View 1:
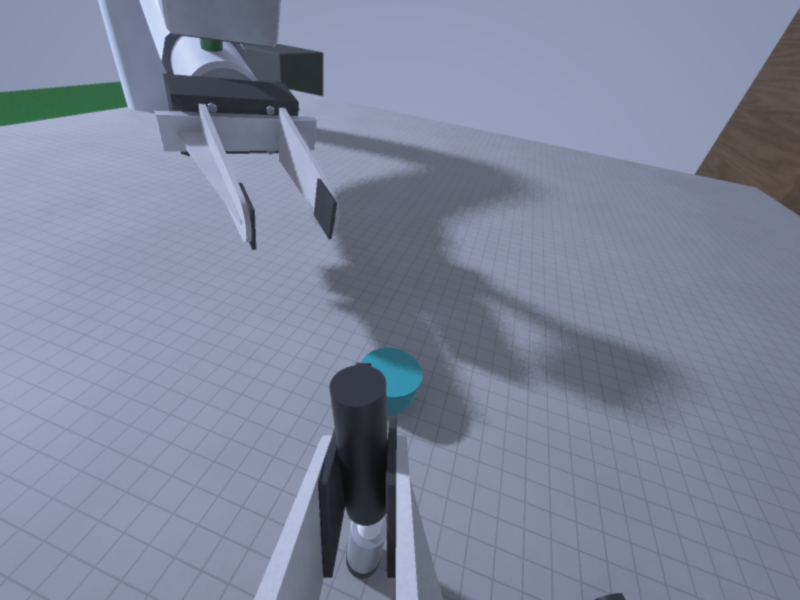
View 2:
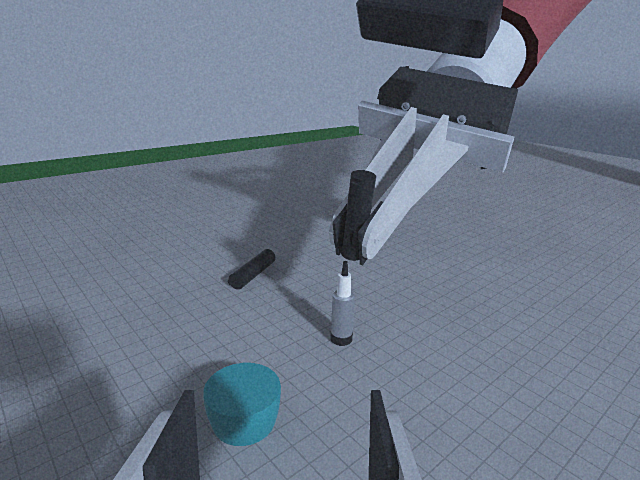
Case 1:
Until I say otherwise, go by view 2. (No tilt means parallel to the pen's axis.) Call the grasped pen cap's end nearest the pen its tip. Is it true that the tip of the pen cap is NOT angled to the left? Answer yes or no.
no

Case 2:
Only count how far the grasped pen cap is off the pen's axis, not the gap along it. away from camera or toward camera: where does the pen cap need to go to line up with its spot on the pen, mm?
toward camera, 1.5 mm

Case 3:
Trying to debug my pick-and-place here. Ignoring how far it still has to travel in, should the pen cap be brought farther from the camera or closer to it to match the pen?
Closer

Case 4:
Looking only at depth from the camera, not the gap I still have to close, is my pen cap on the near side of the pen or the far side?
It's on the far side.

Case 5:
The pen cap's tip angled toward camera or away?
away

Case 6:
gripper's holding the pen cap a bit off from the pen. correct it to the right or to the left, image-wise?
to the left

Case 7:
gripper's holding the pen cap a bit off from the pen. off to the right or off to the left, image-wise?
to the right
